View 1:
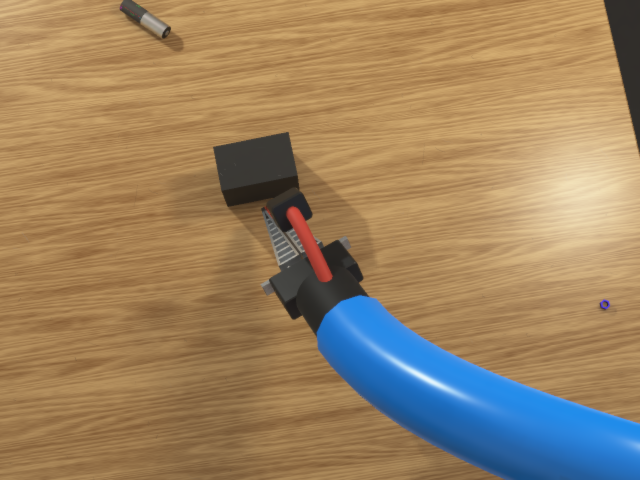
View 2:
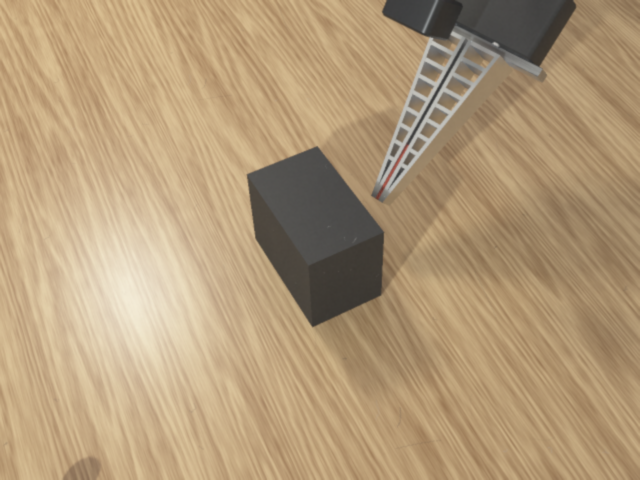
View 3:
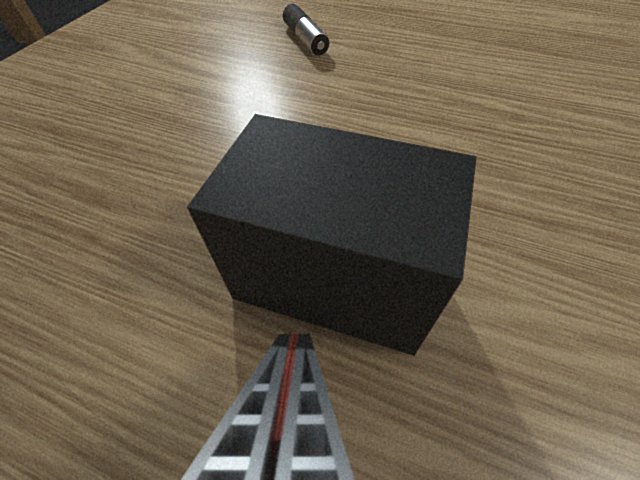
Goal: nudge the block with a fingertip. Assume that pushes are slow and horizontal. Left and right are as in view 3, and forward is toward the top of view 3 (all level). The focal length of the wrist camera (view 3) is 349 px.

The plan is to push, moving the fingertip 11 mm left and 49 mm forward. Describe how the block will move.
It slides, and turns clockwise by about 25° (seen from above).

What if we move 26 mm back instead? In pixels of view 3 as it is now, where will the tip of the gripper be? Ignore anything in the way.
[291, 445]

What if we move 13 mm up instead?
[292, 337]
